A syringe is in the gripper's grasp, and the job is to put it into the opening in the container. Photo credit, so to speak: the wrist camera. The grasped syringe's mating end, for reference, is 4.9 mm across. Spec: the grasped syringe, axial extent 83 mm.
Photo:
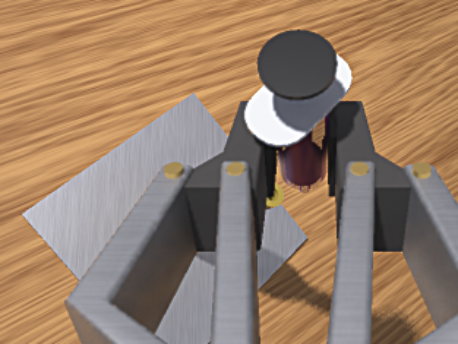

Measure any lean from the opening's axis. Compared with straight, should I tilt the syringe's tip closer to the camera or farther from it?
Closer to the camera.
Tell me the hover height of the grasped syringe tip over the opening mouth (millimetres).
19.9 mm
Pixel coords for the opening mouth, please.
[272, 194]
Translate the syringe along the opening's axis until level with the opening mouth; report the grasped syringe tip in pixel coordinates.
[280, 196]
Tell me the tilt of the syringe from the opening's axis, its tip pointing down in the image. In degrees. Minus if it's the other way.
20
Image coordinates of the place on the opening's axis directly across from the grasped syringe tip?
[296, 185]
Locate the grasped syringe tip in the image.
[304, 188]
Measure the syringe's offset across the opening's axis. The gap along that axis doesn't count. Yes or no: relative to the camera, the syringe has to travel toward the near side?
Yes
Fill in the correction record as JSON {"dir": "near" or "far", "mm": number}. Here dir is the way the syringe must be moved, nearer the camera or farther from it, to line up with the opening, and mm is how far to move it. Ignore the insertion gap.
{"dir": "near", "mm": 3.0}
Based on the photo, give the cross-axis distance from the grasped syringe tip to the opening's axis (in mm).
3.5 mm
